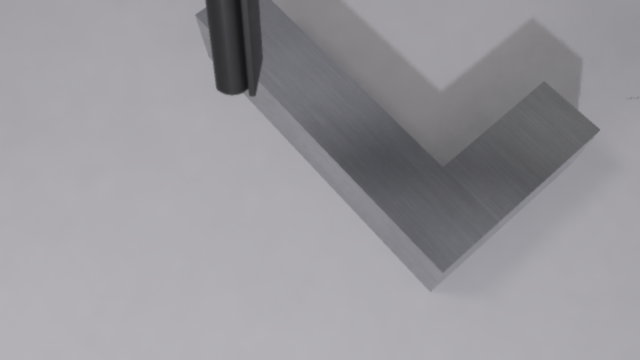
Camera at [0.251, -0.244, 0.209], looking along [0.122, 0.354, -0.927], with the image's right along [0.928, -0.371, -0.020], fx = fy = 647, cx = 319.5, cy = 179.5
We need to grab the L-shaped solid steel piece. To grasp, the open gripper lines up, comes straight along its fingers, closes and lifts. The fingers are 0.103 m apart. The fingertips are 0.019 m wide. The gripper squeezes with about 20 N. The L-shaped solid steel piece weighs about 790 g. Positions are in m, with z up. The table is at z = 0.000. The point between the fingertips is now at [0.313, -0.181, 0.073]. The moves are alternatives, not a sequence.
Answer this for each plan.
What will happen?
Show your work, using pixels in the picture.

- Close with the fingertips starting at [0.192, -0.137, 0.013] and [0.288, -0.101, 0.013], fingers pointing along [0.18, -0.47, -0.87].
Open fingertips: [43, 187] and [279, 9]
Their height above the table: 0.013 m
Way in: clear.
The fingers overlap it by 0.016 m from their tips.
Width at the pads: 0.026 m
Once gripped, the pads press on it about 10° from head-on.
Weight: about 790 g
Center of mass: [383, 138]
That's more twist than the pads can resist.
Answer: It swings in the fingers, since they grip too far from its center of mass.

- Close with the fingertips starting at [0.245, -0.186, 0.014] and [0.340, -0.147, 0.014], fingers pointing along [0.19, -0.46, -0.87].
Open fingertips: [242, 261] and [463, 60]
Their height above the table: 0.014 m
Way in: clear.
The fingers overlap it by 0.019 m from their tips.
Width at the pads: 0.024 m
Once gripped, the pads press on it head-on.
Weight: about 790 g
Center of mass: [383, 138]
The pads can hold that.
Answer: It's held firmly, and lifts cleanly.

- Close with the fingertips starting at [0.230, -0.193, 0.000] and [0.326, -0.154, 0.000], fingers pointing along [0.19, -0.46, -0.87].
Open fingertips: [214, 308] and [429, 110]
Their height above the table: 0.000 m
Way in: a finger hits the table at [411, 91].
Answer: A finger hits the table on the way in.

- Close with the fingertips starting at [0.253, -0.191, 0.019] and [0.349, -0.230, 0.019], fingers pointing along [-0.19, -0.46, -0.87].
Open fingertips: [273, 261] and [617, 265]
Their height above the table: 0.019 m
Way in: clear.
The fingers overlap it by 0.014 m from their tips.
They meet a corner or a slope.
That's too steep for friction to hold.
Answer: It slips out of the fingers as they lift.

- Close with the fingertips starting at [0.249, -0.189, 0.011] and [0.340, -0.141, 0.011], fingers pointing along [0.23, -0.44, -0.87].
Open fingertips: [260, 269] and [453, 53]
Their height above the table: 0.011 m
Way in: clear.
The fingers overlap it by 0.022 m from their tips.
Width at the pads: 0.027 m
Once gripped, the pads press on it head-on.
Weight: about 790 g
Center of mass: [383, 138]
The pads can hold that.
Answer: It's held firmly, and lifts cleanly.
